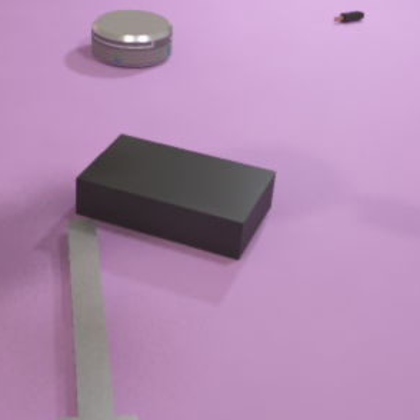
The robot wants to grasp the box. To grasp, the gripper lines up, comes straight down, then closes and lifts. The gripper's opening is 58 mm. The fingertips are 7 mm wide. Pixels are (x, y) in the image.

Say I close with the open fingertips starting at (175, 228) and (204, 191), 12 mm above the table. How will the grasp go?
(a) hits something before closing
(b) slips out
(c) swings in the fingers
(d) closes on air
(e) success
a
